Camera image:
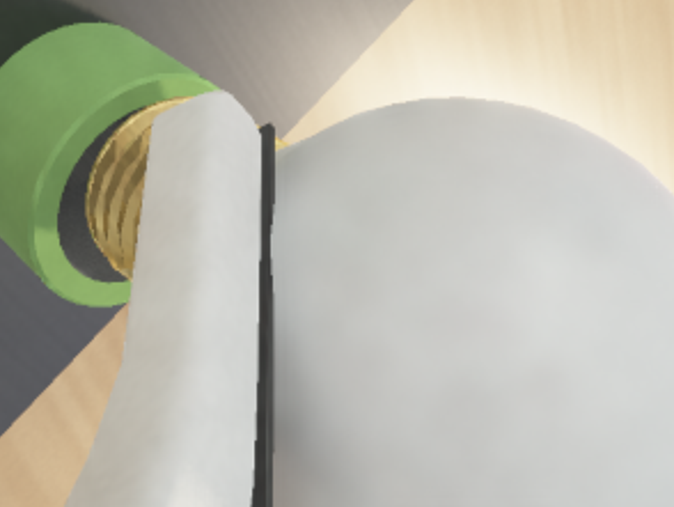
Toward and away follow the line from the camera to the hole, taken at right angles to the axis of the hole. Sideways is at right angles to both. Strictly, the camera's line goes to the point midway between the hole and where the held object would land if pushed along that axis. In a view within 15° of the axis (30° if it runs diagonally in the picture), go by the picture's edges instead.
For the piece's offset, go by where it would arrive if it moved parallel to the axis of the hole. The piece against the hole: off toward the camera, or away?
toward the camera

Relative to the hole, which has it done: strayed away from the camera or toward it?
toward

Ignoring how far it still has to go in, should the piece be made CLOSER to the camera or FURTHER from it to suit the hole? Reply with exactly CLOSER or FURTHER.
FURTHER

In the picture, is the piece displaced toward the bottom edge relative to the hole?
No

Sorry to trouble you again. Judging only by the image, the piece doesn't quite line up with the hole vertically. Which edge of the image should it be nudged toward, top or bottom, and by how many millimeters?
Bottom, 2 mm

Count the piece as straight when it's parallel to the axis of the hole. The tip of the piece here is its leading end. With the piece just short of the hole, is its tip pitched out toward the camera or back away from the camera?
Back away from the camera

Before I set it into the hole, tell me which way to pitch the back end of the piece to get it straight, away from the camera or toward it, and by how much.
Away from the camera by 9.9°

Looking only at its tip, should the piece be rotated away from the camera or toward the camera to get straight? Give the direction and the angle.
Toward the camera, 9.9°

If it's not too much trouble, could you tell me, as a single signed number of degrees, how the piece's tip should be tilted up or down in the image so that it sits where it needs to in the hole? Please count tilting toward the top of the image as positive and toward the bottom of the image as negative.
+1.7°
